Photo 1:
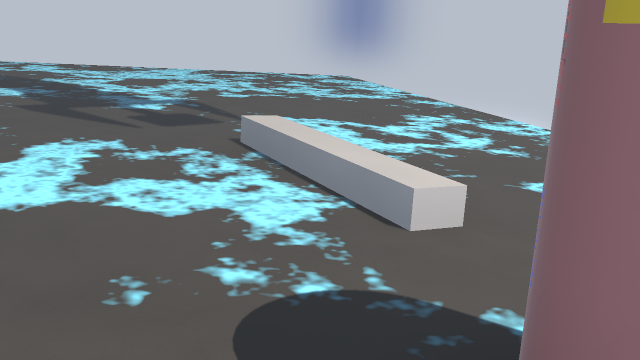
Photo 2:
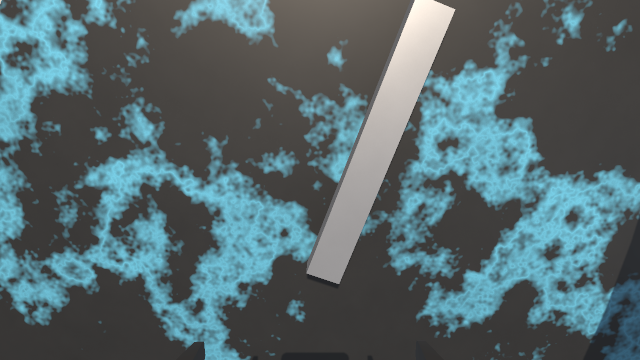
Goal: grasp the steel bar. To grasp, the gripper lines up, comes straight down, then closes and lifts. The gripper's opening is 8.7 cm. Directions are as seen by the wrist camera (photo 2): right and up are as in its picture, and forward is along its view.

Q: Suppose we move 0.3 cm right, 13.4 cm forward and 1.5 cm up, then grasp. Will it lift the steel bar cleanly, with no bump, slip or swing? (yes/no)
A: no
